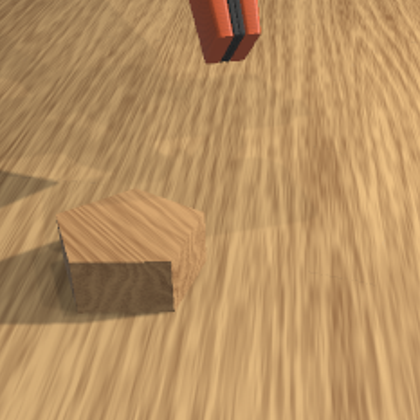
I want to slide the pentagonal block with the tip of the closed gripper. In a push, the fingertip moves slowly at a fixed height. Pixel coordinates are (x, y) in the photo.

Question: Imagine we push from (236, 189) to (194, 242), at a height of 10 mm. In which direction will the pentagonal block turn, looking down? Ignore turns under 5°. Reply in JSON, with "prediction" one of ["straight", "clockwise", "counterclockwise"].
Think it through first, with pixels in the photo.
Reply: In the photo, it goes mostly down.
The center of mass is at (130, 251). Projected to the push's height, it's at (129, 244).
The push's line passes right of the center of mass.
Pushing down, right of the center of mass, turns it clockwise.
Answer: {"prediction": "clockwise"}
